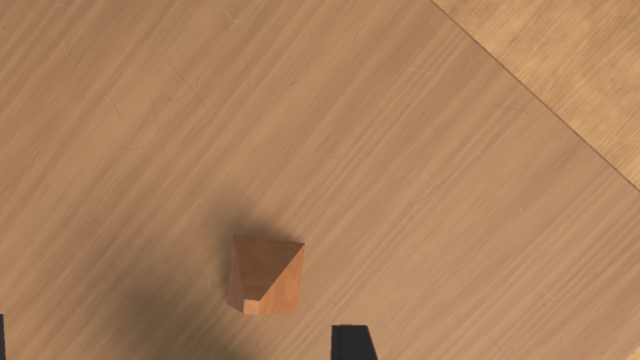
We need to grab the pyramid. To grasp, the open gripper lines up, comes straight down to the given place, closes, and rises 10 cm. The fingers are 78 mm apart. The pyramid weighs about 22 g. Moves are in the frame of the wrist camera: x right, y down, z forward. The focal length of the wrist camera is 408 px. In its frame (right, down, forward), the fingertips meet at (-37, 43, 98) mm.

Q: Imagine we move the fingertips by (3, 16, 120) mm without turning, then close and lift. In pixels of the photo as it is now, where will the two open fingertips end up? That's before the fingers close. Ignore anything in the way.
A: (184, 288) and (329, 293)

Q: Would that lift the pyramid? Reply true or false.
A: true

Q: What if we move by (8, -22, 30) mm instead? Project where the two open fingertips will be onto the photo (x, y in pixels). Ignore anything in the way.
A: (106, 242) and (353, 250)

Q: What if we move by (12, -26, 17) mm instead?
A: (95, 235) and (372, 244)

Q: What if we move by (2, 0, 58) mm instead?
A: (127, 289) and (331, 296)

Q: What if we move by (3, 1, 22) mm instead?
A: (71, 324) and (337, 333)

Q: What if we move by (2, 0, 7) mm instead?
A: (37, 341) and (338, 351)
